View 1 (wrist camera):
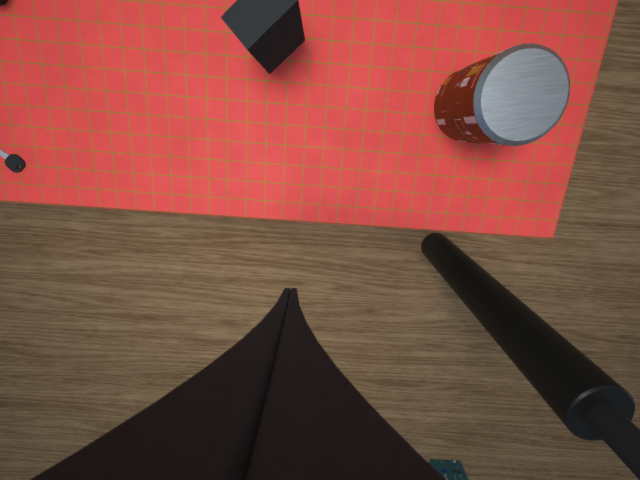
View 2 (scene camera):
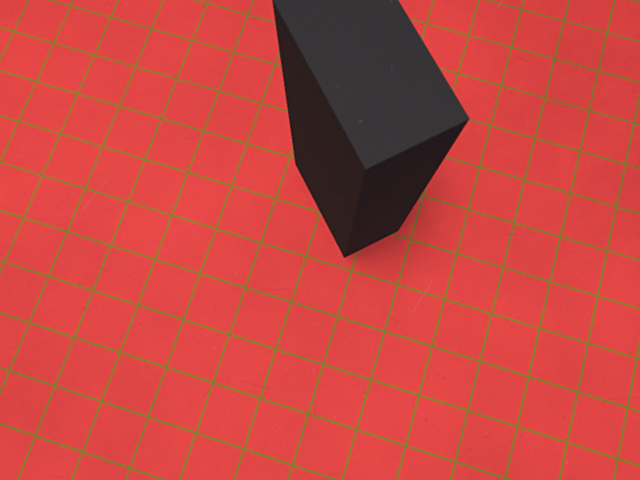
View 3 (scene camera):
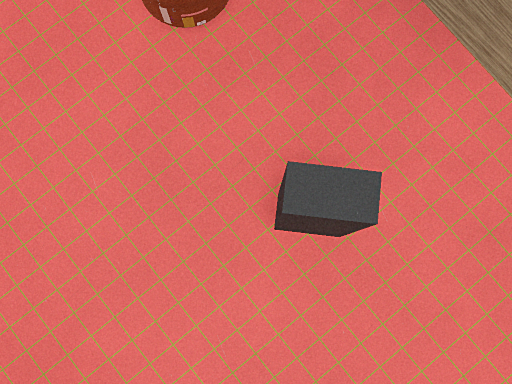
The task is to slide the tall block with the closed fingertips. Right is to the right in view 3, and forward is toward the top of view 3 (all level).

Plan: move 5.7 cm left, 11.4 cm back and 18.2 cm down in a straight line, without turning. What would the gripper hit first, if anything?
The tall block
